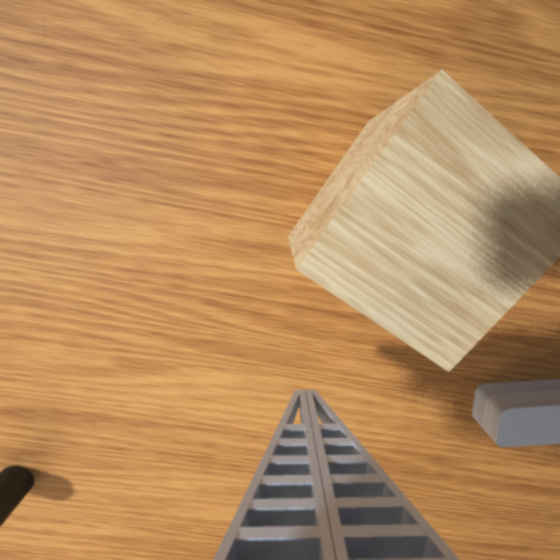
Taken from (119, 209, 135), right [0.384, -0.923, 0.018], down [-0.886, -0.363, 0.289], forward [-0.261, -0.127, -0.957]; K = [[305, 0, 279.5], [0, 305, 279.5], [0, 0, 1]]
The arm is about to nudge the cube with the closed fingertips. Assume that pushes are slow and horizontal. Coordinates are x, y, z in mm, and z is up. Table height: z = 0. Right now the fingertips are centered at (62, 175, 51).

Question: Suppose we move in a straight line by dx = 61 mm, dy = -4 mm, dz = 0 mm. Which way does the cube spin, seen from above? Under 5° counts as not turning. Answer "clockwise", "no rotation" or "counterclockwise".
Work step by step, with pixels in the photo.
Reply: The push goes from (305, 395) to (409, 227).
In the photo, it goes mostly up.
The center of mass is at (402, 228). Projected to the push's height, it's at (435, 239).
The push's line passes left of the center of mass.
Pushing up, left of the center of mass, turns it clockwise.
Answer: clockwise

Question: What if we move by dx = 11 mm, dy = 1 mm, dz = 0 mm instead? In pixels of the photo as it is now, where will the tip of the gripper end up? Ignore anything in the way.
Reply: (316, 366)

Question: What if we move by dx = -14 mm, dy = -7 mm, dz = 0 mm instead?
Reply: (307, 435)

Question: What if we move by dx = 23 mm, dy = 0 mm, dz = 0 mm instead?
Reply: (335, 336)

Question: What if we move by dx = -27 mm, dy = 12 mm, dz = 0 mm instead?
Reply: (242, 446)

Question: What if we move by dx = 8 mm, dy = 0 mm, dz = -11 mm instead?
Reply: (311, 356)

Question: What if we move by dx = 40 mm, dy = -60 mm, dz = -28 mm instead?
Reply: (472, 318)

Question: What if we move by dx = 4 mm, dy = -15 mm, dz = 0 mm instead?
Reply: (351, 399)
